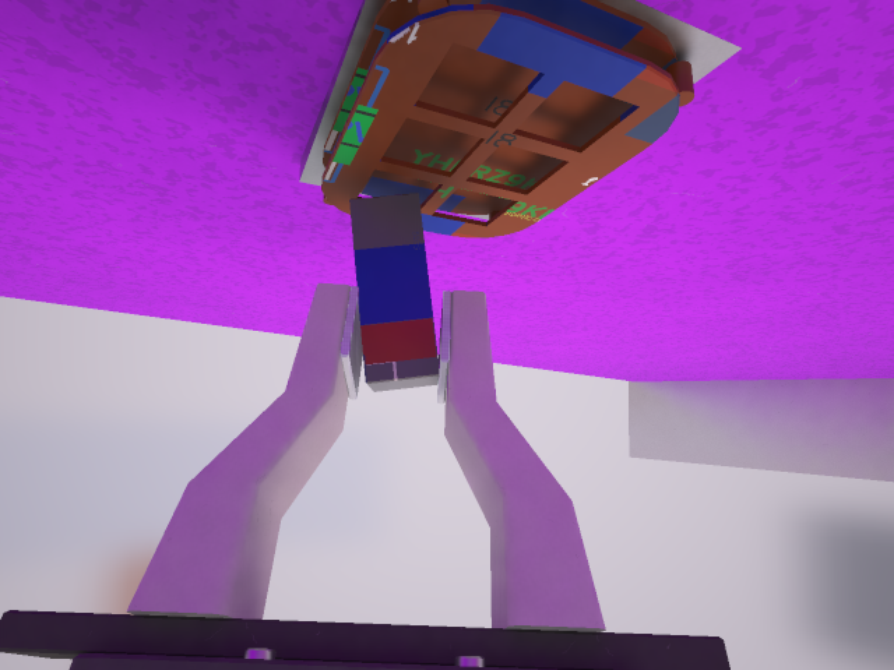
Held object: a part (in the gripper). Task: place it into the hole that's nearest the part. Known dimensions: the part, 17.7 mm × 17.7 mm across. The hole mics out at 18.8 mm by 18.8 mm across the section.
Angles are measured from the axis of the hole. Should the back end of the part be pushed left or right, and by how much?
Left, 6.9°

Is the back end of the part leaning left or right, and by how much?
Right, 6.9°

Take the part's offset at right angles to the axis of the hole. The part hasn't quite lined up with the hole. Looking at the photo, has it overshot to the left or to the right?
It has overshot to the left.

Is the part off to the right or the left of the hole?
It's off to the left.

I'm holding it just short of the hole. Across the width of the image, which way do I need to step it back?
To the right.

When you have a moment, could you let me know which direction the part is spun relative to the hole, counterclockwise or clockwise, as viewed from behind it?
Counterclockwise
